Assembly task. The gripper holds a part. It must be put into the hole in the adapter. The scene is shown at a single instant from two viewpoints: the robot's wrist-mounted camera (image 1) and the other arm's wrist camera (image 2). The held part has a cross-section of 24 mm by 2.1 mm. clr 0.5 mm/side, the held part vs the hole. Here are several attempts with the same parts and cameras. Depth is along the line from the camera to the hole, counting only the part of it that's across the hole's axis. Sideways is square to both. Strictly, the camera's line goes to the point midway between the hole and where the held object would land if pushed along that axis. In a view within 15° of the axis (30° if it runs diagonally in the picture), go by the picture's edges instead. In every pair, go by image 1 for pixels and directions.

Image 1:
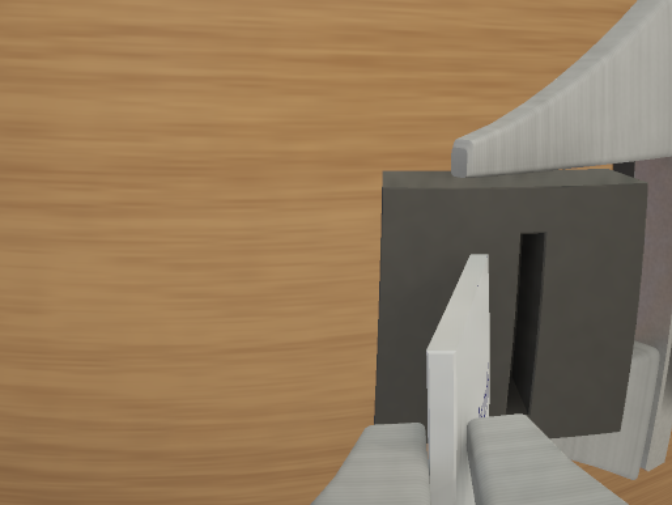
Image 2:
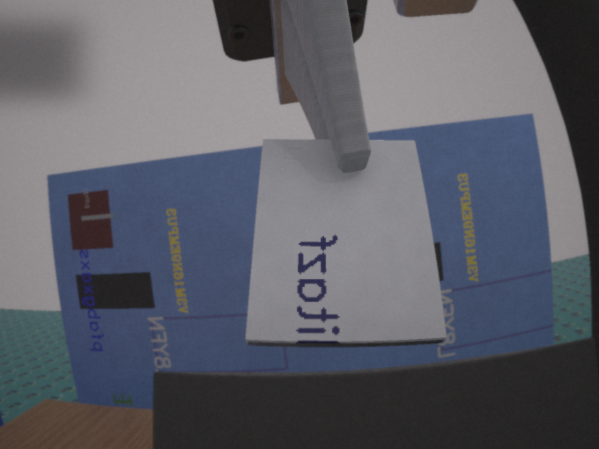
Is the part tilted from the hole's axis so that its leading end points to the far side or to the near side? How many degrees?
Far side, 7 degrees
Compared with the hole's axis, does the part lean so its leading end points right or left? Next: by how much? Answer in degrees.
Right, 11 degrees
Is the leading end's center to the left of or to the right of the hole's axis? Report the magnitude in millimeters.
Left, 6.0 mm
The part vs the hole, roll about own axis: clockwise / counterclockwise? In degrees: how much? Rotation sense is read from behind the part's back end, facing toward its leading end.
Counterclockwise, 4 degrees
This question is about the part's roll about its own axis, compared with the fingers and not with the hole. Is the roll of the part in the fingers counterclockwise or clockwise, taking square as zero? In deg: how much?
0 degrees
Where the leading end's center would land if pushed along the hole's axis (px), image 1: (477,340)

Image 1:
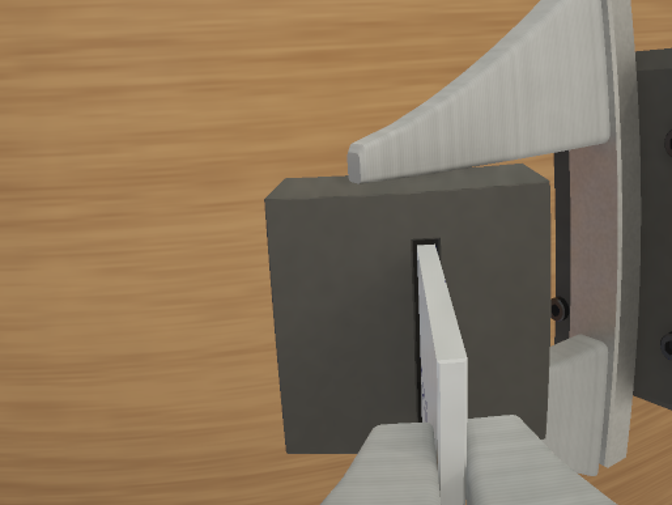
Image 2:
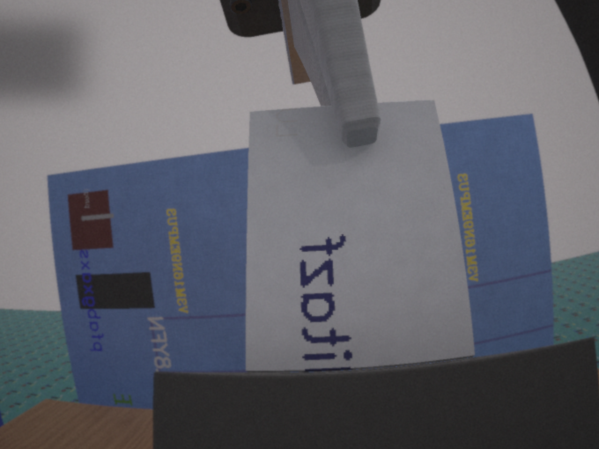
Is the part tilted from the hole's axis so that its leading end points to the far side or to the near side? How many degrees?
0 degrees
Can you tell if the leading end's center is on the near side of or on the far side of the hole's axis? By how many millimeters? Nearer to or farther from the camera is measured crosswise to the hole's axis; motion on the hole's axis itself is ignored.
0.0 mm
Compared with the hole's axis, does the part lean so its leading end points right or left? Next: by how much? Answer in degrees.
0 degrees
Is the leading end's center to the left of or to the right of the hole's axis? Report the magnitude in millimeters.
0.0 mm
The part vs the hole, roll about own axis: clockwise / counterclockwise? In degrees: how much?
0 degrees
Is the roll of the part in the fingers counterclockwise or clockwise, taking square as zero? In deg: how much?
0 degrees
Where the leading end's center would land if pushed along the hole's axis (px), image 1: (428,338)

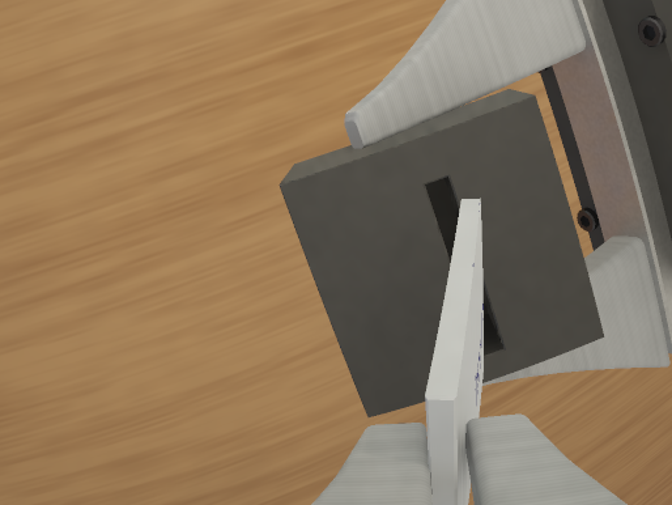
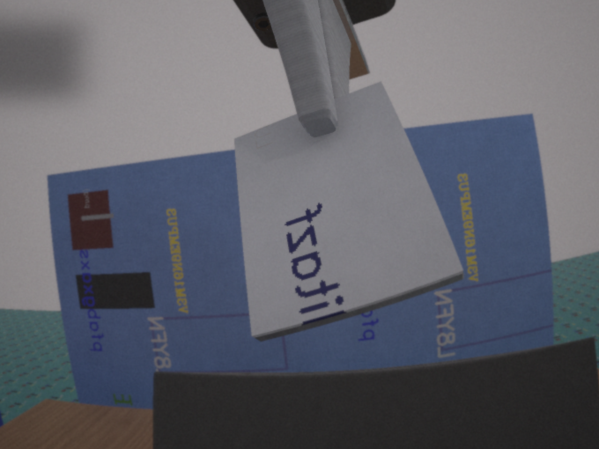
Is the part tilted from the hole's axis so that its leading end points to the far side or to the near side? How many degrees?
Near side, 7 degrees
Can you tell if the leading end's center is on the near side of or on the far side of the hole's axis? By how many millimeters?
Far side, 0.2 mm
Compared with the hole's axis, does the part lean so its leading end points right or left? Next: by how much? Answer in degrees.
Right, 15 degrees
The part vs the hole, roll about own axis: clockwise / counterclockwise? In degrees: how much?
Clockwise, 15 degrees
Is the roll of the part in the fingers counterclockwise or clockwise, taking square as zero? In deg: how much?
Counterclockwise, 2 degrees
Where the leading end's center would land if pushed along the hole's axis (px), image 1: (466,272)

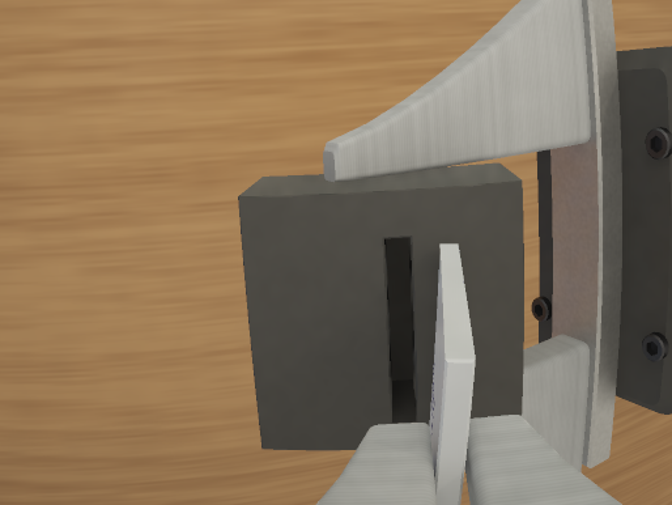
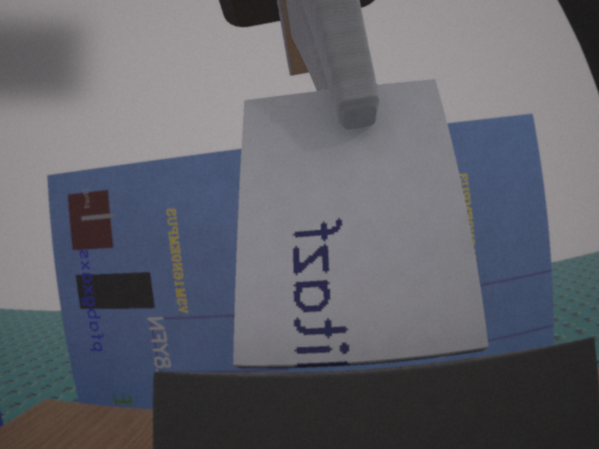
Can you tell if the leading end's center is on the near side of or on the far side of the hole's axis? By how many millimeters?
Far side, 0.8 mm
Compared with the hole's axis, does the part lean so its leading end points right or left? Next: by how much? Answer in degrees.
Right, 4 degrees
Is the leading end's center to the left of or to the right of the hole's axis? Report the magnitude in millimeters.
Right, 5.0 mm
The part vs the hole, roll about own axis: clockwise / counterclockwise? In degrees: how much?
Clockwise, 4 degrees
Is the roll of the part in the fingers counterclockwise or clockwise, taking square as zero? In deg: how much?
Clockwise, 4 degrees
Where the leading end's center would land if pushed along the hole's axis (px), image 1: (443,336)

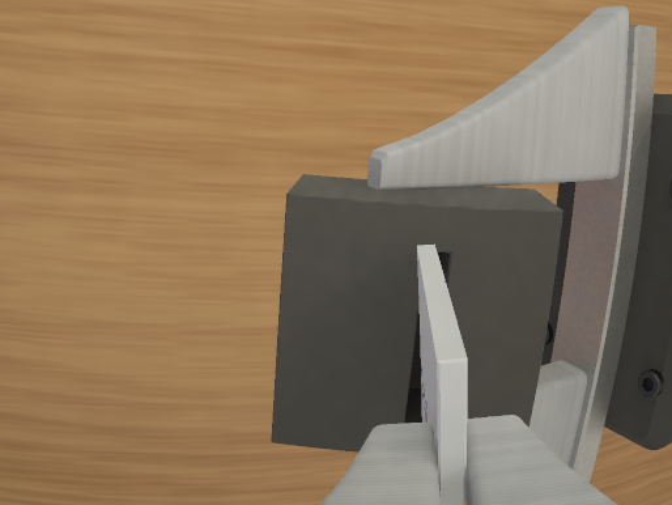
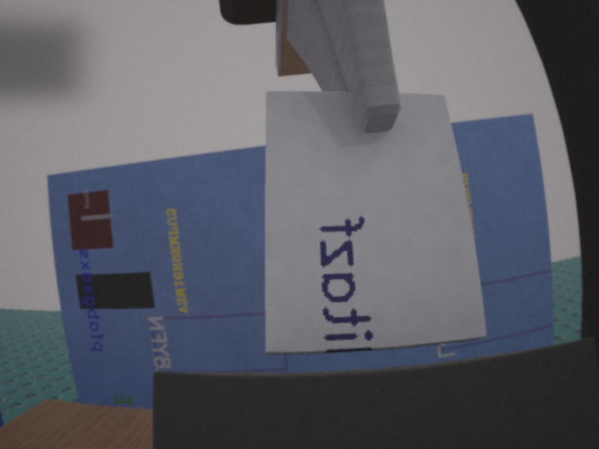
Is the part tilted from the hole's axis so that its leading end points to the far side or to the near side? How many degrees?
0 degrees
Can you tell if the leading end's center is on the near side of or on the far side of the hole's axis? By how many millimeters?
Near side, 2.0 mm
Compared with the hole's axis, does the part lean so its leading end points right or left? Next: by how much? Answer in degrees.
0 degrees
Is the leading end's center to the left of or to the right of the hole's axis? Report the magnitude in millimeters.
Right, 0.4 mm
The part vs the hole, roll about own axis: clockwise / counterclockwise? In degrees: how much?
Counterclockwise, 8 degrees
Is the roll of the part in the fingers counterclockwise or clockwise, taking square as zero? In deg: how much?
0 degrees
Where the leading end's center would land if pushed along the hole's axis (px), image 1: (427,332)
